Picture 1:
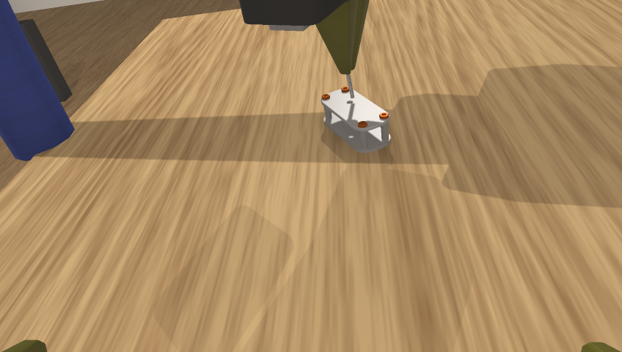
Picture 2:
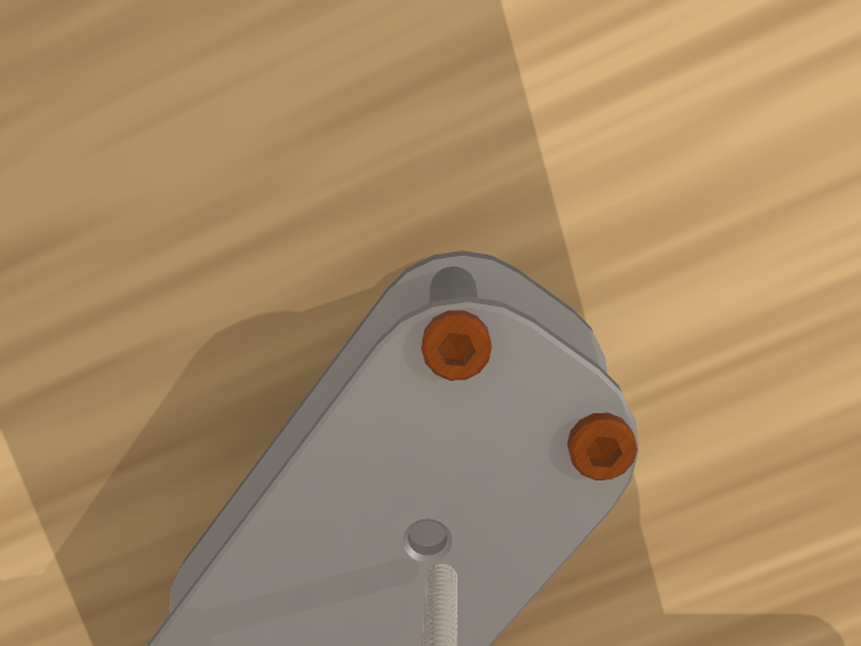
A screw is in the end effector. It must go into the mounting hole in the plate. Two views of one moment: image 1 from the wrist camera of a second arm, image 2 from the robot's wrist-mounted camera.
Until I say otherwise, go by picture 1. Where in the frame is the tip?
(352, 97)

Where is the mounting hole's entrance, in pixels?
(349, 102)

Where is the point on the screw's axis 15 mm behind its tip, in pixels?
(348, 78)

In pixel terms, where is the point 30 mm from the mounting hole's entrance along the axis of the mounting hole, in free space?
(345, 62)

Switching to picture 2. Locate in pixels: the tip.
(441, 576)

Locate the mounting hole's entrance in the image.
(427, 540)

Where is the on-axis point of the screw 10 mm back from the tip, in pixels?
(439, 635)

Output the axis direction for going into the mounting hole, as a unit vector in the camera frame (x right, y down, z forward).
[0.01, -0.31, 0.95]

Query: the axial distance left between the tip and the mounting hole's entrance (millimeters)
3.1 mm

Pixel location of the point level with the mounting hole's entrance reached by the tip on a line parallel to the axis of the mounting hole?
(441, 558)

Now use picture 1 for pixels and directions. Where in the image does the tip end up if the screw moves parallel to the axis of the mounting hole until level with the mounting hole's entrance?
(353, 101)

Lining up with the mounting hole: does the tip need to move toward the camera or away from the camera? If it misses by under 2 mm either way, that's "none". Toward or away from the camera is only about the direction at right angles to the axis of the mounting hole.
none

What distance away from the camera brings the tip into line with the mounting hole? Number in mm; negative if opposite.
-0.4

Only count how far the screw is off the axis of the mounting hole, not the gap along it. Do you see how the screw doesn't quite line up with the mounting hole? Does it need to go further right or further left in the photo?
It needs to go further left.

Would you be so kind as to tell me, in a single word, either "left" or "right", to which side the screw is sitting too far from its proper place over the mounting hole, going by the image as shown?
right

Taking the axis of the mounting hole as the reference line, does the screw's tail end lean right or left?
Left

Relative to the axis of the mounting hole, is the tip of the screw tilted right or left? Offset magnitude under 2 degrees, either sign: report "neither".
Right

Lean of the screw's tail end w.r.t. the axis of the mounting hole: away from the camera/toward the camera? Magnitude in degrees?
Away, 1 degree

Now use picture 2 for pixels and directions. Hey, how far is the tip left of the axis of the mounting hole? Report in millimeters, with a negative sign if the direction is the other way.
-1.4

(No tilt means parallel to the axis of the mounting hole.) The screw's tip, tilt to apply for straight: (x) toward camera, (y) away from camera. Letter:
x
